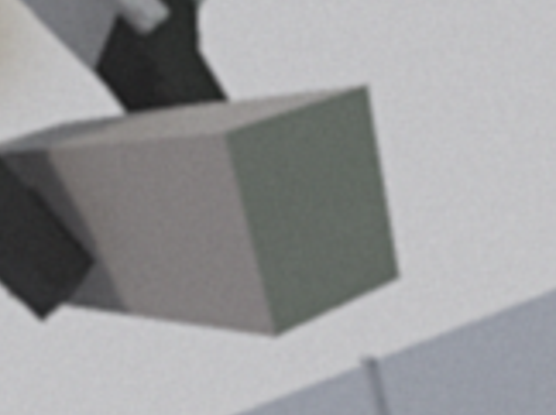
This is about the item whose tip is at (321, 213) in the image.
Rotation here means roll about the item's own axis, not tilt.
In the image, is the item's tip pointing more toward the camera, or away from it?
toward
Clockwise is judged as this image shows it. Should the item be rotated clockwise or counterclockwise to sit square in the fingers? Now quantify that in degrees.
counterclockwise, 16.4 deg
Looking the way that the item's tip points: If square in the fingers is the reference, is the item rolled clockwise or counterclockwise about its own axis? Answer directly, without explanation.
counterclockwise
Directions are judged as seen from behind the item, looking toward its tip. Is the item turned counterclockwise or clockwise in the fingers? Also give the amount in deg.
counterclockwise, 16.4 deg
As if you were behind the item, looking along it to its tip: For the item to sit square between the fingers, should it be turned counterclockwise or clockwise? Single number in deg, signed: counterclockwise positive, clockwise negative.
-16.4
